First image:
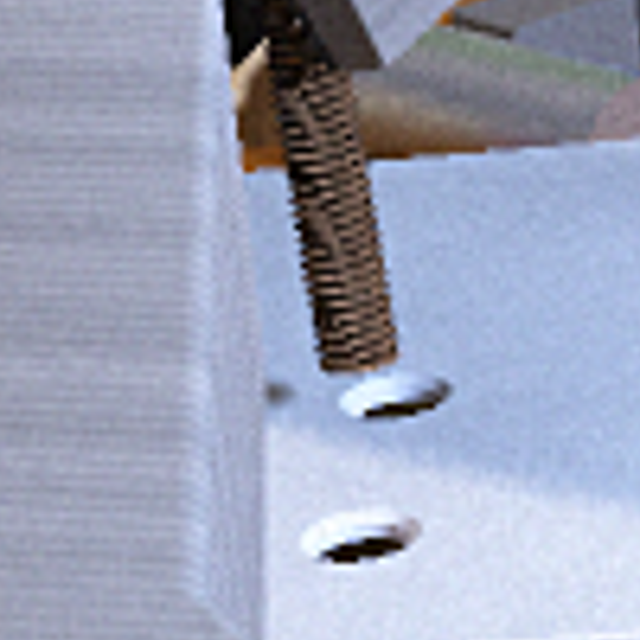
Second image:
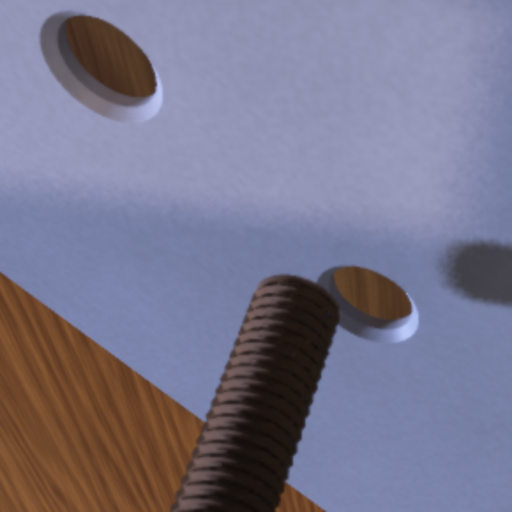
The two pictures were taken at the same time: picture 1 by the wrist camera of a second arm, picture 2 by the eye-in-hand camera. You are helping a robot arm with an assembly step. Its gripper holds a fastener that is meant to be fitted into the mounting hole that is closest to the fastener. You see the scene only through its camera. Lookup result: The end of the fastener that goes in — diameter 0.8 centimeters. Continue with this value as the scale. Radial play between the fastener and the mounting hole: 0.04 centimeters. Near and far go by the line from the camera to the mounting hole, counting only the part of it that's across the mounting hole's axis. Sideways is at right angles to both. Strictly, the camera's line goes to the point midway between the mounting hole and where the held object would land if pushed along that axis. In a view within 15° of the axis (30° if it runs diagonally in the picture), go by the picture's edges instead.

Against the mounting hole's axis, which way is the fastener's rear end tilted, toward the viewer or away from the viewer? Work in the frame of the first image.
Away
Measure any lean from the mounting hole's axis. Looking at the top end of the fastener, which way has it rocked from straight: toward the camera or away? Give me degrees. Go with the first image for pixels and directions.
Away from the camera, 7°
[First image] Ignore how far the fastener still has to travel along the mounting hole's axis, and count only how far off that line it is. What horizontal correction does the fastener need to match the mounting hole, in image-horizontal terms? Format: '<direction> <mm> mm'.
right 2.8 mm
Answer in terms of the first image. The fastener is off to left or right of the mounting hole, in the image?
Left
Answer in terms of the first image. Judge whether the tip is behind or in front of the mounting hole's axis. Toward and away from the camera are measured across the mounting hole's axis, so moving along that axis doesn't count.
In front
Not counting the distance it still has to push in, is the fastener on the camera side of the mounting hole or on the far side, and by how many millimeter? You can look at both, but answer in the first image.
On the camera side, 6.5 mm.
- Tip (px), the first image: [360, 363]
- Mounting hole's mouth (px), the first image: [395, 396]
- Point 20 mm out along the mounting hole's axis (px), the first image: [367, 200]
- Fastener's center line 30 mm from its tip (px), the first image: [306, 49]
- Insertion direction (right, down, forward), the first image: [0.10, 0.98, 0.19]
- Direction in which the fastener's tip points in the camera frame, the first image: [0.15, 0.99, 0.08]
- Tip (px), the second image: [298, 301]
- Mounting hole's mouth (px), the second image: [367, 305]
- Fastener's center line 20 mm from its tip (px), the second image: [231, 490]
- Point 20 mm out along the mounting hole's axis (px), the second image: [286, 467]
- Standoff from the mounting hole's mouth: 6.5 mm
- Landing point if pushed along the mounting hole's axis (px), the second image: [325, 253]
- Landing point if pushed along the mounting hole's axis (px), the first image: [370, 426]
